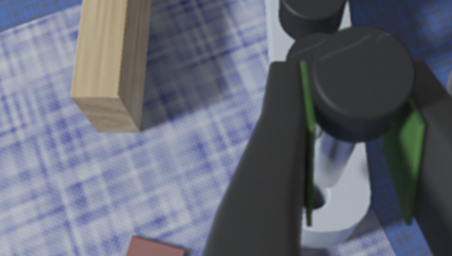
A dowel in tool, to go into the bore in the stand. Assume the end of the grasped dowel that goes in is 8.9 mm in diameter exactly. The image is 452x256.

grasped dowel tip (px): (326, 173)
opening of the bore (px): (313, 194)
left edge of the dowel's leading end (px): (311, 173)
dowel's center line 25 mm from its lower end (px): (334, 150)
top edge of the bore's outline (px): (313, 180)
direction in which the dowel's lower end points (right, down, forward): [-0.01, 0.35, 0.94]
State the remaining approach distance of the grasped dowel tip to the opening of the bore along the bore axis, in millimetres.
Can't tell exactly when looking along the axis: probably 2 to 24 mm. A side view would settle it.
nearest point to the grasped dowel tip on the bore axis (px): (318, 181)
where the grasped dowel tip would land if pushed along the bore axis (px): (321, 187)
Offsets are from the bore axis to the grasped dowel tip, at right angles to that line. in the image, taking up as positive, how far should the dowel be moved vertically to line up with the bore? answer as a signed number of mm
-2.3 mm
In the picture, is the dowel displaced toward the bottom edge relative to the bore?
No
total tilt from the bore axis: 0.5°
